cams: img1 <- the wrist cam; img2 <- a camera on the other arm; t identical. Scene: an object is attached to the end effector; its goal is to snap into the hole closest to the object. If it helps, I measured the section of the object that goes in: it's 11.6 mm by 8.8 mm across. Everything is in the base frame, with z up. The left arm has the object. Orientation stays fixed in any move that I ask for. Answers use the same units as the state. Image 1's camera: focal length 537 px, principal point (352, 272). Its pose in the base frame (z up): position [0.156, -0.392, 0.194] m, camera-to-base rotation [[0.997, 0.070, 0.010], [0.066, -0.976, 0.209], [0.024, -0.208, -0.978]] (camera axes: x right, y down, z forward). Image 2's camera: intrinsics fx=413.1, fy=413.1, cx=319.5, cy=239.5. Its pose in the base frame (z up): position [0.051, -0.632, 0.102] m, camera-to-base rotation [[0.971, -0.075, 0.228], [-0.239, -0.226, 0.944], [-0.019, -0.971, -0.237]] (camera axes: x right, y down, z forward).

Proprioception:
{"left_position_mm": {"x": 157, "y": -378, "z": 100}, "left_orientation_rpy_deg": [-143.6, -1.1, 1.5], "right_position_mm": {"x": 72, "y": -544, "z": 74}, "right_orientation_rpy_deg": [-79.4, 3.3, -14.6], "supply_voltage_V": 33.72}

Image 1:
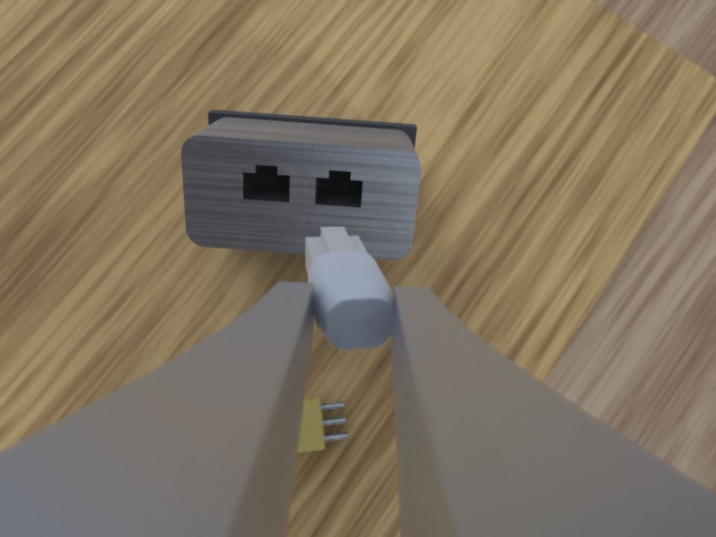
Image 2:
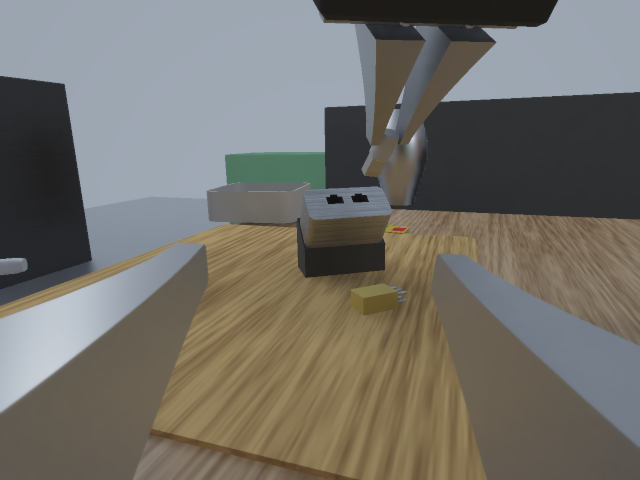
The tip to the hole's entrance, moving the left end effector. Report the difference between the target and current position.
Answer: {"x": 0, "y": 21, "z": -20}

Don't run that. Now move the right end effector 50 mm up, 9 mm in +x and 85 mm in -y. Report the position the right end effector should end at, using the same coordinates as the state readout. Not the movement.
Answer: {"x": 81, "y": -629, "z": 124}
